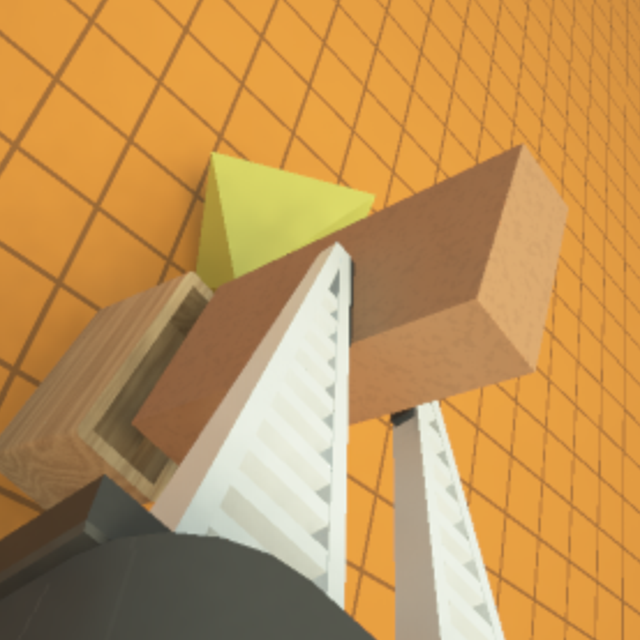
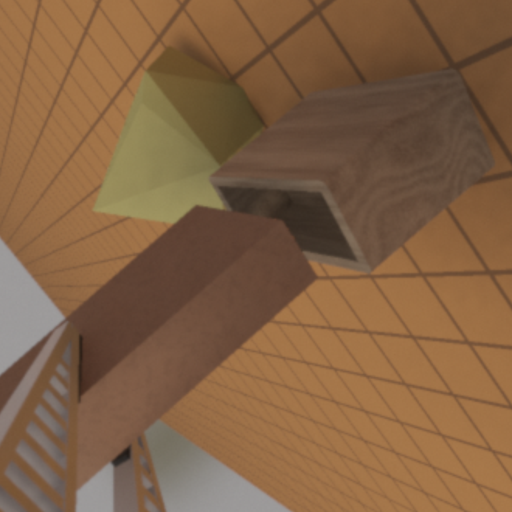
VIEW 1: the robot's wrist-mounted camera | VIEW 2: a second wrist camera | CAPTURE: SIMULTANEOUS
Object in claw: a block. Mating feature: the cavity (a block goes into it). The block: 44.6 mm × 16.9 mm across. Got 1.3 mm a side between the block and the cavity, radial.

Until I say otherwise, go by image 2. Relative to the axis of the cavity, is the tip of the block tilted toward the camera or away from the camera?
toward

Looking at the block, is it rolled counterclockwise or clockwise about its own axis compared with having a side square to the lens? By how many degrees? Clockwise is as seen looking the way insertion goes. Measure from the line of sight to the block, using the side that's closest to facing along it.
clockwise, 25°

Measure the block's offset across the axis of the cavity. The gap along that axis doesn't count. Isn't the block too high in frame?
Yes
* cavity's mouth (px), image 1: (174, 379)
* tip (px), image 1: (202, 373)
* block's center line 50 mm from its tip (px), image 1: (363, 311)
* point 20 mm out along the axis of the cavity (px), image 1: (230, 362)
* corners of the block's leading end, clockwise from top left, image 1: (218, 286), (262, 332), (185, 472), (130, 423)
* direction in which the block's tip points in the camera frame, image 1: [-0.75, 0.31, 0.58]
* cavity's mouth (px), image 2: (280, 219)
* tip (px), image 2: (251, 237)
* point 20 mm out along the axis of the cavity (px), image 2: (221, 269)
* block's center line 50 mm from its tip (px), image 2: (102, 367)
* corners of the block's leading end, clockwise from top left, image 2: (196, 204), (282, 219), (318, 277), (227, 250)
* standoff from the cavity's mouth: 8.7 mm
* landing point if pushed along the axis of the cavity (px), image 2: (276, 215)
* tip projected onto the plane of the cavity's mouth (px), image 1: (179, 380)
